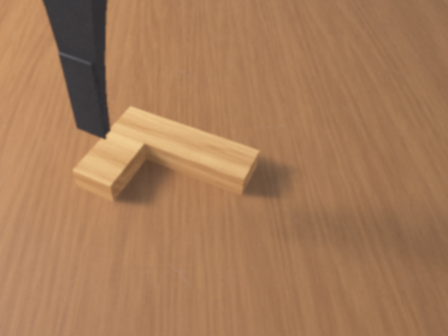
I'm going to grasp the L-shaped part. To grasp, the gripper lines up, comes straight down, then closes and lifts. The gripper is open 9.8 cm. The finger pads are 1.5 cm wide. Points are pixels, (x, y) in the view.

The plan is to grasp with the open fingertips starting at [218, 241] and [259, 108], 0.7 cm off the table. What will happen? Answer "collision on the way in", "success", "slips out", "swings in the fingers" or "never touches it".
success
